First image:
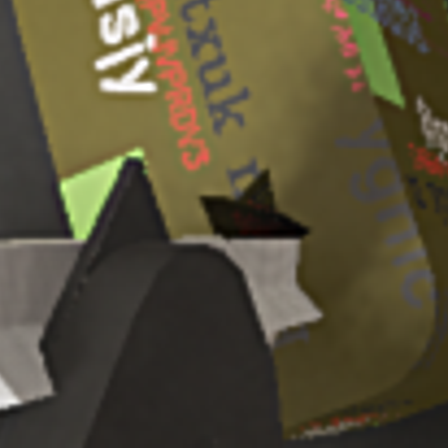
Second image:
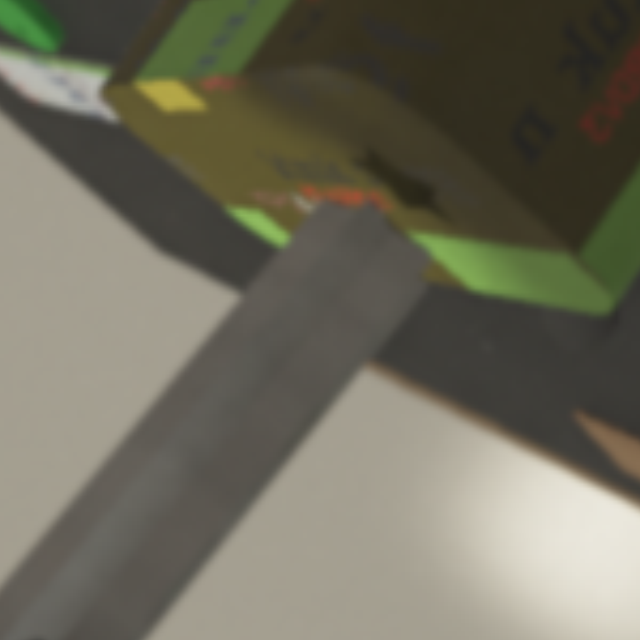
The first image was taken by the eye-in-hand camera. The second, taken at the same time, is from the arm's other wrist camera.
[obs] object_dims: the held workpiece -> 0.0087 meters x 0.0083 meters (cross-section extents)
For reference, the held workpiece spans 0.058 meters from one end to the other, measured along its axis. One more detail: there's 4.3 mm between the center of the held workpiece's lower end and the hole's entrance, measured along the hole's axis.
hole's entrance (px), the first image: x=248, y=233
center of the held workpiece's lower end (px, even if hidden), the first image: x=261, y=294
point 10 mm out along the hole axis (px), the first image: x=193, y=223
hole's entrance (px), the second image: x=401, y=185
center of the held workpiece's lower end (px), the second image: x=386, y=234
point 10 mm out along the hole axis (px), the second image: x=313, y=309
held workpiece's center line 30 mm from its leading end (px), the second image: x=74, y=616
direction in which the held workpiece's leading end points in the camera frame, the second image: [0.62, -0.76, 0.21]
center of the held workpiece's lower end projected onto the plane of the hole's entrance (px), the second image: x=426, y=177
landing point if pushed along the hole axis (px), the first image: x=283, y=296
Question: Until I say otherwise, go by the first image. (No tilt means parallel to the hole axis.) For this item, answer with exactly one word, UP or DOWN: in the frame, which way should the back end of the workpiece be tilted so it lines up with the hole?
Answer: UP
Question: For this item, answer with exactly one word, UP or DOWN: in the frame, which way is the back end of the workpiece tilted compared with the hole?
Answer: DOWN
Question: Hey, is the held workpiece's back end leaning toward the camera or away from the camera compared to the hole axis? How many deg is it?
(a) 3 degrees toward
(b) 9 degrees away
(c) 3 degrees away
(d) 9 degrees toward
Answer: d
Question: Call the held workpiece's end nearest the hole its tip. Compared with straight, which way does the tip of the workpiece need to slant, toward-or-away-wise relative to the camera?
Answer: Toward the camera
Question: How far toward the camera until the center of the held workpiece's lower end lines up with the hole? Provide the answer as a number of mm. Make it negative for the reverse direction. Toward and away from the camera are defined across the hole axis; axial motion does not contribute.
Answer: -3.1
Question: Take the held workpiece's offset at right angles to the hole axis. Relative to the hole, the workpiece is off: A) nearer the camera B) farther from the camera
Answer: A
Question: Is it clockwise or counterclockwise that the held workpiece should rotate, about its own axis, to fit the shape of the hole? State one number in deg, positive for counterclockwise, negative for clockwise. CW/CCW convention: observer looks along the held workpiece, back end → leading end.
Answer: 21
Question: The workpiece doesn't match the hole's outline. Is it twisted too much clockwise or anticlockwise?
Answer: clockwise
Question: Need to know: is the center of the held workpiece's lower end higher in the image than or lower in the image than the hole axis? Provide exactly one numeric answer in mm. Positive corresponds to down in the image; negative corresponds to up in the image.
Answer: 4.0
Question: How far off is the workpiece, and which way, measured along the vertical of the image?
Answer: 4.0 mm toward the bottom
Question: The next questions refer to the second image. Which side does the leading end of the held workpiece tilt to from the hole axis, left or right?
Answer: right
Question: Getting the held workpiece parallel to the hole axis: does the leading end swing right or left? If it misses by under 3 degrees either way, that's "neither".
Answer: left
